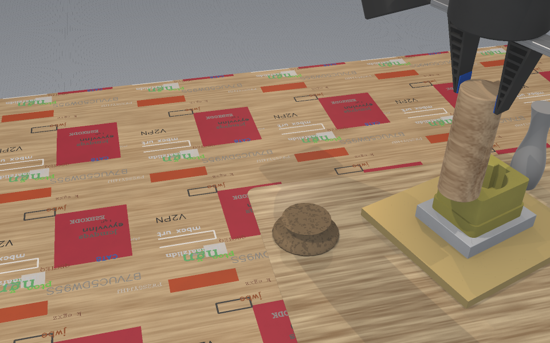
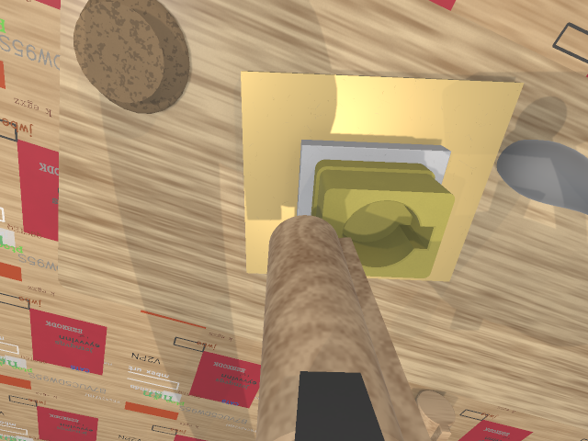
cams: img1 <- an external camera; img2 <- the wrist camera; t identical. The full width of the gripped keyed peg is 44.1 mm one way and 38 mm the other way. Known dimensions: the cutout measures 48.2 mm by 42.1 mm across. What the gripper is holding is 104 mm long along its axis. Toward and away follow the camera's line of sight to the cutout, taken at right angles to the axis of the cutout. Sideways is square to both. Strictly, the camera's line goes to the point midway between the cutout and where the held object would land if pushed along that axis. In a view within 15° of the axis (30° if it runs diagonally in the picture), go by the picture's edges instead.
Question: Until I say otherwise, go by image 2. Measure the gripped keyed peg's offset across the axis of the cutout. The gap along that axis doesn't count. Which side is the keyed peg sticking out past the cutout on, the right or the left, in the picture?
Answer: left

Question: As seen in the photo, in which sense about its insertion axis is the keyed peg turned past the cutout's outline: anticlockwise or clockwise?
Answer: anticlockwise

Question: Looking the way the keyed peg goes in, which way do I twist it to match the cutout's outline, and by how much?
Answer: Clockwise, 3°

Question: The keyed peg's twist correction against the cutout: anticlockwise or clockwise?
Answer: The twist correction is clockwise.

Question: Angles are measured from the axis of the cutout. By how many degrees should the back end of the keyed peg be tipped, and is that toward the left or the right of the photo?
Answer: 2°, toward the left.
